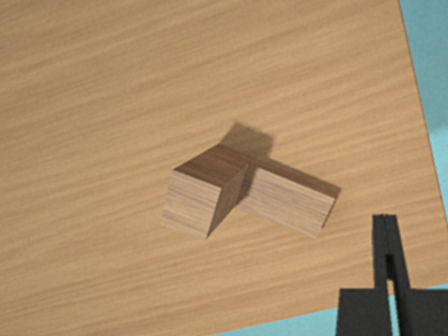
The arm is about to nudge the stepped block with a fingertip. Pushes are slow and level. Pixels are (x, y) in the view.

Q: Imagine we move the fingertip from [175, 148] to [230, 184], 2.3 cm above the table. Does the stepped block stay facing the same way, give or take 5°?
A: Yes.
